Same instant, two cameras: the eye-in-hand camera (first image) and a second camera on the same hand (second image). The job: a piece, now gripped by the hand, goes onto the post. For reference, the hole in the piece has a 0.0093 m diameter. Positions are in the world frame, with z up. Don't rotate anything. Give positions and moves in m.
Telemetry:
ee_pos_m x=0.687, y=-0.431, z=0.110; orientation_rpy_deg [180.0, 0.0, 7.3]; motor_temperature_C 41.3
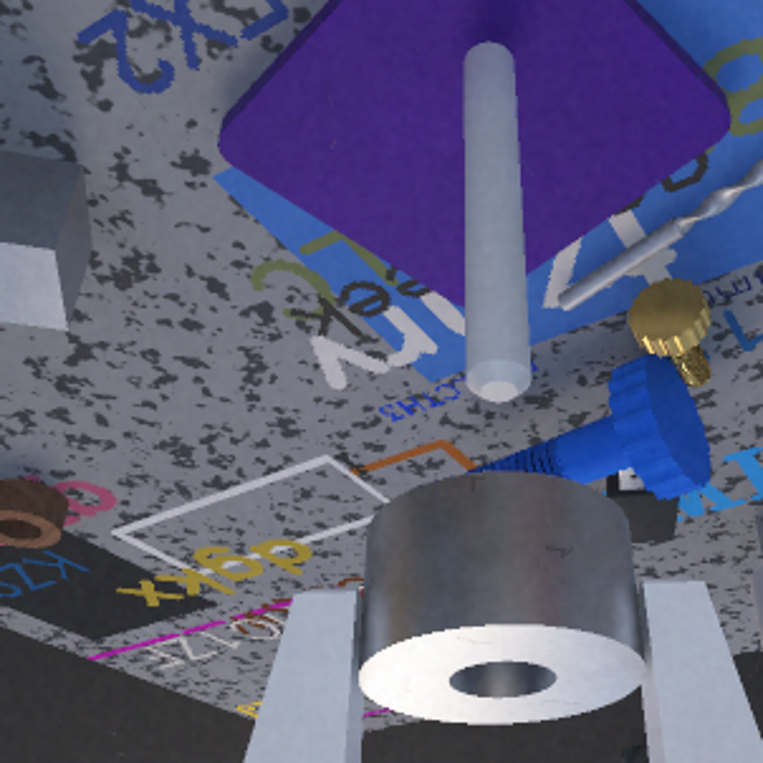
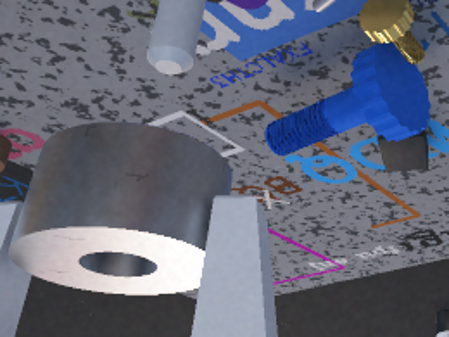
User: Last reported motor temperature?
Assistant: 41.3 C
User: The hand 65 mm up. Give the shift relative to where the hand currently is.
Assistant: x=0.000, y=0.000, z=0.065
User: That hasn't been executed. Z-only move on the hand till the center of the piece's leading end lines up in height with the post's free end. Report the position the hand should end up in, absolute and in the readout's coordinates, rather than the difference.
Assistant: x=0.687, y=-0.431, z=0.093
